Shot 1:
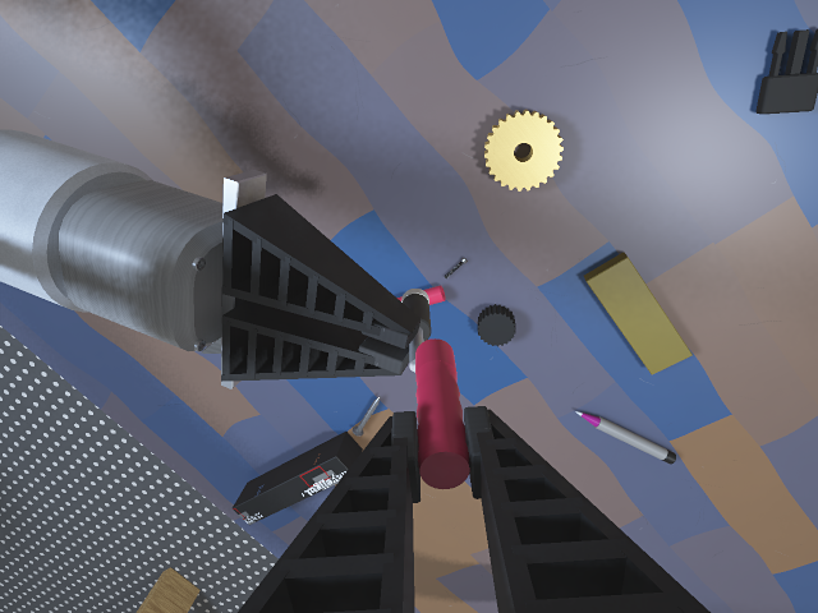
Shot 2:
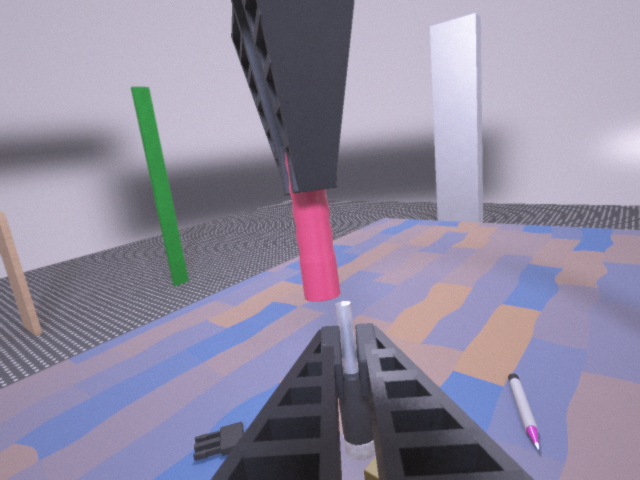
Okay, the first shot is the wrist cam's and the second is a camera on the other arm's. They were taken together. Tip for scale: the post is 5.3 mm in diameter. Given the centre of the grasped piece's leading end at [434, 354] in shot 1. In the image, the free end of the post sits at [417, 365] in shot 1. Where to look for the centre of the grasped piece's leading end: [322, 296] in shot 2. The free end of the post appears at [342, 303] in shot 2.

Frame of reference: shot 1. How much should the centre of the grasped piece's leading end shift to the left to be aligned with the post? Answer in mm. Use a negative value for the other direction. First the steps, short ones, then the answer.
Leading end at [434, 354], post at [417, 365]
Gap along the axis ≈ 2.1 mm
Pushed straight on, it lands at [434, 351]
Its miss has a component of 17.9 px to the right
Scale that way ≈ 2.93 px/mm
Offset = 17.9 / 2.93 = 6.1 mm
=> 6.1

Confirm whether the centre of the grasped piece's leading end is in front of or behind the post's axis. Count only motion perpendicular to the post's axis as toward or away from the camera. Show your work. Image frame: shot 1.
Shot 1: leading end at [434, 354], post at [417, 365]
Shot 2: leading end at [322, 296], post at [342, 303]
Let g be the gap along the axis, d the offset away from shot 1's camera, and s the offset to the right in shot 1
s ≈ 6.1 mm
In shot 1 it looks -3.5 mm out along the axis: 0.55 g + 0.84 d - 0.03 s = -3.5
In shot 2 it looks 3.4 mm out along the axis: 0.96 g + 0.07 d + 0.27 s = 3.4
Solving: g = 2.2 mm, d = -5.4 mm
=> In front
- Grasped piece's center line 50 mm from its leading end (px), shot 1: [444, 464]
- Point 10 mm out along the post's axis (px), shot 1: [417, 382]
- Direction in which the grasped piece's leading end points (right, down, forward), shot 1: [-0.01, -0.42, 0.91]
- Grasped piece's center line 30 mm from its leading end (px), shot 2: [311, 212]
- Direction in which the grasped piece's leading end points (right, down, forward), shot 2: [0.13, 0.99, 0.09]
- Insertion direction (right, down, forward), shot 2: [0.13, 0.99, 0.09]
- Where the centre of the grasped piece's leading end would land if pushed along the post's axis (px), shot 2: [323, 302]

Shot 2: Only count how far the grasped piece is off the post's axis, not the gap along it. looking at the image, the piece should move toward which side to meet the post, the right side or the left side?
the right side

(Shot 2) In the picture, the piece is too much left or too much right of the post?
Too much left
